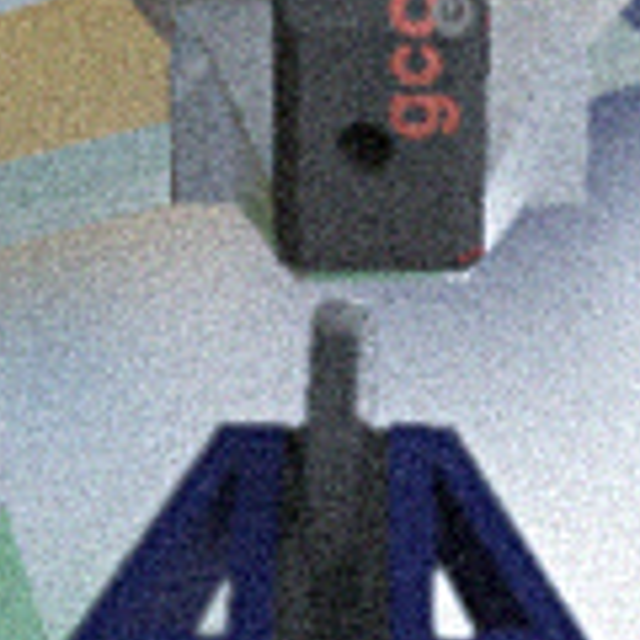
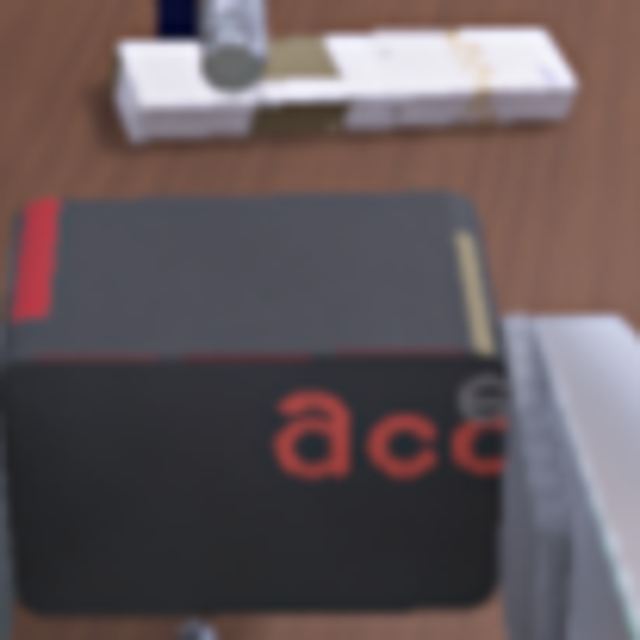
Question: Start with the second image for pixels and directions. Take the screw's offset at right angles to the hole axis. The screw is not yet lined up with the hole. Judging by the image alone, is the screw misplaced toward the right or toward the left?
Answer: Toward the left
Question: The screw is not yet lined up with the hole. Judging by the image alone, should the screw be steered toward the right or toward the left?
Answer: Toward the right
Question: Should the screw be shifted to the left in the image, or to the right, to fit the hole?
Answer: It should be shifted to the right.
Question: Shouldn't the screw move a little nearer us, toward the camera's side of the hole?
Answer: Yes
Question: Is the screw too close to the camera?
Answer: No.
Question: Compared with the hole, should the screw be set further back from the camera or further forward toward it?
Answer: Further forward
